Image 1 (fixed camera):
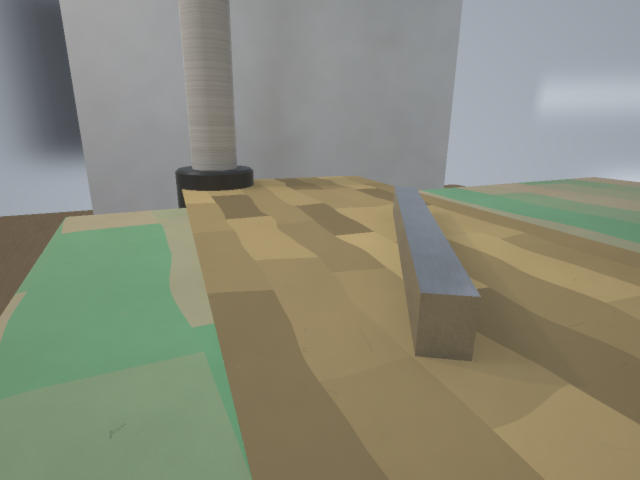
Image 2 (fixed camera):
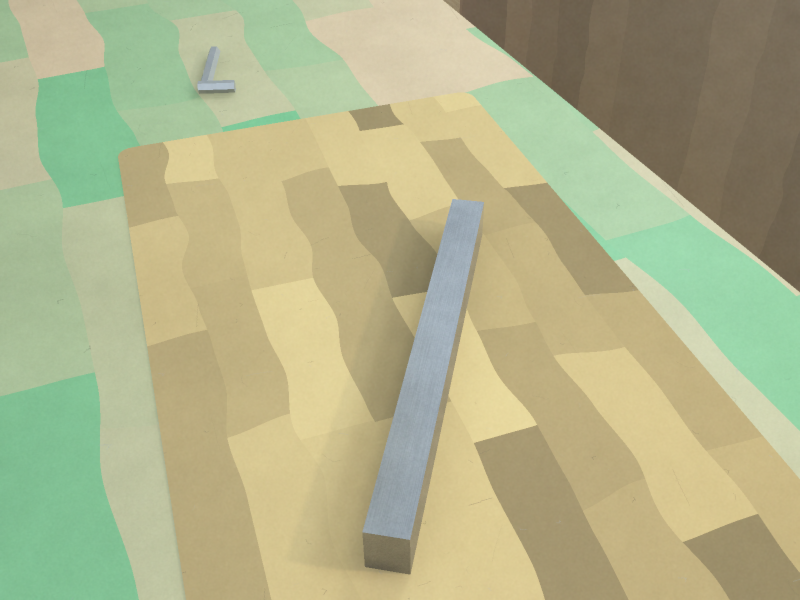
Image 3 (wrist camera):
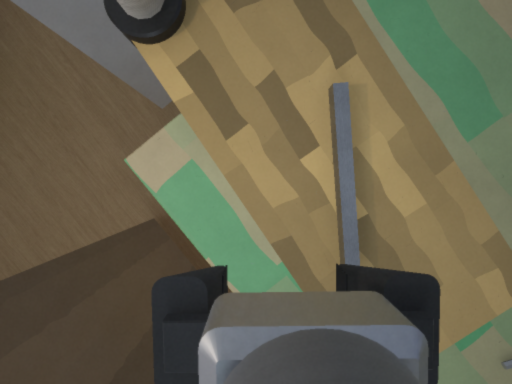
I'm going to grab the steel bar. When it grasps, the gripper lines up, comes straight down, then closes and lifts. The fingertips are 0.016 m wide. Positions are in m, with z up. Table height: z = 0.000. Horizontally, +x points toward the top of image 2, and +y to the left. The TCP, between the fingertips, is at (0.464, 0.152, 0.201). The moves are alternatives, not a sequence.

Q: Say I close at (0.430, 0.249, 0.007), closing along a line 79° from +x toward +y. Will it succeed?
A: Yes.

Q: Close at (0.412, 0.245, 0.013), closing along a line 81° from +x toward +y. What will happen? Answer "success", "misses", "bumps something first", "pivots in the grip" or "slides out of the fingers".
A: success

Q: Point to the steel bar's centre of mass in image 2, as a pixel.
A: (435, 351)
